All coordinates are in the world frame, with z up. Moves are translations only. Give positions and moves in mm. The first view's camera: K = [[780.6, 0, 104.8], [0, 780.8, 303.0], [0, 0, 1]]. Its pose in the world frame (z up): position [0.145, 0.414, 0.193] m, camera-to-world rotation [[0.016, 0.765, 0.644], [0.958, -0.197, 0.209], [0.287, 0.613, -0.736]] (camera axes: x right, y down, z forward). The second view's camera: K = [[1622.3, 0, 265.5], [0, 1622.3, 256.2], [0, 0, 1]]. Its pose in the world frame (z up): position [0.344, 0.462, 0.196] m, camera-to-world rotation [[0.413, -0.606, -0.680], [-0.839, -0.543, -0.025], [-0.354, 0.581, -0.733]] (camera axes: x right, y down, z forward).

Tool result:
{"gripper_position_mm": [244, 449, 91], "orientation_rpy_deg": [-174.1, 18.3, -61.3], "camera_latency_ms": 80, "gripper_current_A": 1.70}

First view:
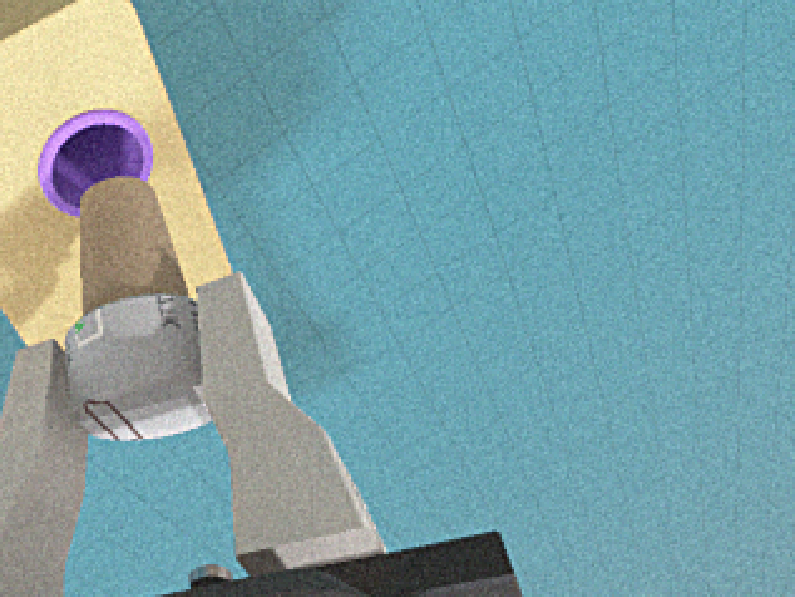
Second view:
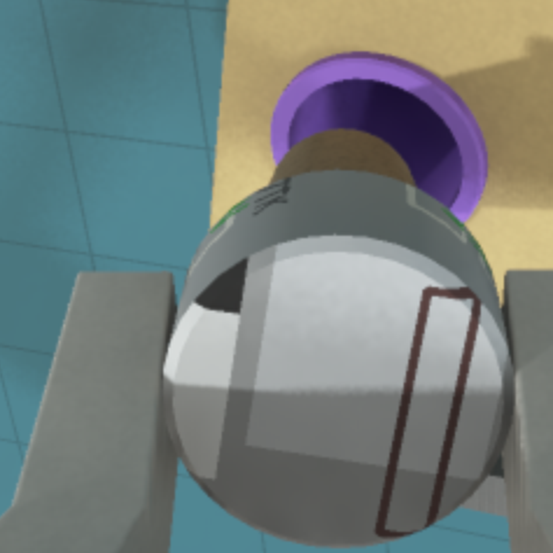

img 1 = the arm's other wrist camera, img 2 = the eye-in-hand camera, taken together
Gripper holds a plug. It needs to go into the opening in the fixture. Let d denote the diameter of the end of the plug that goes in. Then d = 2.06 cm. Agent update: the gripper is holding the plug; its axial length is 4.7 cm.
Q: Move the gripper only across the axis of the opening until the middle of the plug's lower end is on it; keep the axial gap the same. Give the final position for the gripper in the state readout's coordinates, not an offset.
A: [242, 448, 91]
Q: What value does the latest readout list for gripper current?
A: 1.70 A
